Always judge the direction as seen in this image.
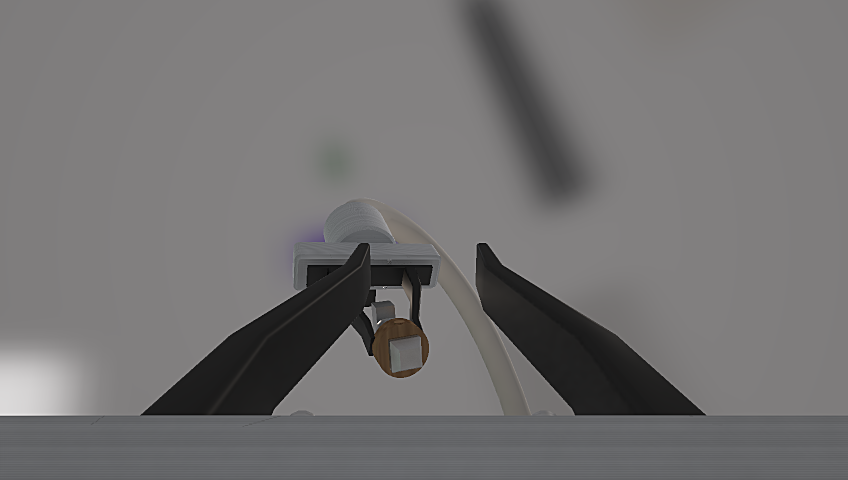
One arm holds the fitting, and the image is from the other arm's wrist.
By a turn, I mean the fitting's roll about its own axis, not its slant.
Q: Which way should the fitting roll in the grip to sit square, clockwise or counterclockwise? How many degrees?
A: 7 degrees clockwise
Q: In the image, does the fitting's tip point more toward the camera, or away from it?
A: Toward
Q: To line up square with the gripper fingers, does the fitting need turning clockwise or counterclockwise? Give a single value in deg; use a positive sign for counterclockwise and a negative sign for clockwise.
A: -7
